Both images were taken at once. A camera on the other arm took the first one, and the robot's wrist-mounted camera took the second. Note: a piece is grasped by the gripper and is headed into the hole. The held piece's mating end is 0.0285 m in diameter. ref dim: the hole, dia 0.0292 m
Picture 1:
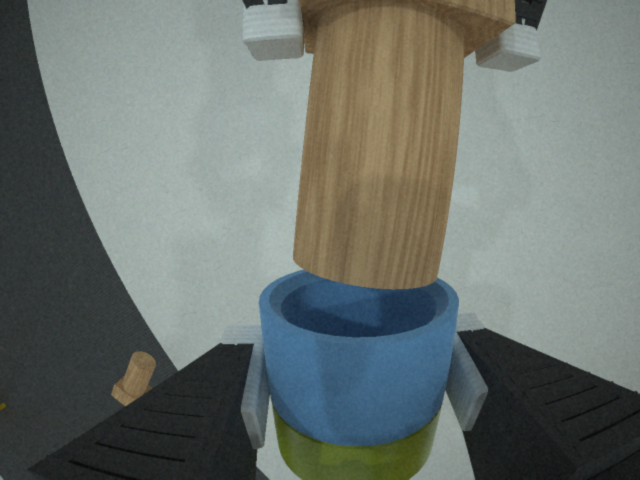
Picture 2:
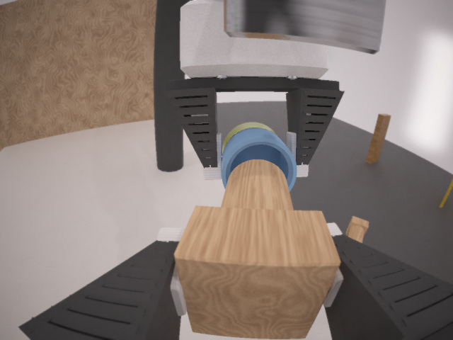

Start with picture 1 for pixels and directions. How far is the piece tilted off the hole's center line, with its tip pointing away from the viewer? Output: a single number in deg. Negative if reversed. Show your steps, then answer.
If it were straight, the piece would be seen about 73° from end-on
It's seen about 75° from end-on
Its tail end leans 75 - 73 = 2° away from the viewer, so its tip points toward the viewer
=> -2

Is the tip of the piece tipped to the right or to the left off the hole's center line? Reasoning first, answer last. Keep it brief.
Tip at [365, 262]
50 mm back along its center line: [392, 14]
If it were straight, that would be at [358, 9]
The difference has a component of 33.5 px to the right
At about 5.13 px/mm, that's 33.5 / 5.13 = 6.5 mm
Its tail end leans asin(6.5 / 50) = 7° that way, so its tip points to the left
=> Left

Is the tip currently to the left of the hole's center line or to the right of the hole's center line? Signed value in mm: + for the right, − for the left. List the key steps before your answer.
Tip at [365, 262], hole at [359, 292]
Gap along the axis ≈ 4.3 mm
Pushed straight in, it lands at [365, 283]
Its miss has a component of 6.3 px to the right
Scale that way ≈ 5.18 px/mm
Offset = 6.3 / 5.18 = 1.2 mm
=> +1.2

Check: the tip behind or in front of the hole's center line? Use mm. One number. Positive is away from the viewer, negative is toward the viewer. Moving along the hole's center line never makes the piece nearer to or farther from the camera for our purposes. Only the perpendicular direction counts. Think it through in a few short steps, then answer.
Picture 1: tip at [365, 262], hole at [359, 292]
Picture 2: tip at [257, 187], hole at [260, 174]
Let g be the gap along the axis, d the offset away from picture 1's camera, and s the offset to the right in picture 1
s ≈ 1.2 mm
In picture 1 it looks 5.8 mm out along the axis: 0.92 g + 0.38 d = 5.8
In picture 2 it looks 5.2 mm out along the axis: 0.43 g + 0.8 d - 0.42 s = 5.2
Solving: g = 4.3 mm, d = 4.8 mm
=> +4.8
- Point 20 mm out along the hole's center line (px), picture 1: [358, 183]
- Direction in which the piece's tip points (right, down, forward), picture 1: [-0.10, 0.97, 0.22]
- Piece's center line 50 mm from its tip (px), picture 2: [254, 266]
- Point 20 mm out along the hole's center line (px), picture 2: [267, 194]
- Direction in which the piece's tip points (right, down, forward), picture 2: [0.11, -0.40, 0.91]
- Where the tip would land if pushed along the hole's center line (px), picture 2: [256, 183]
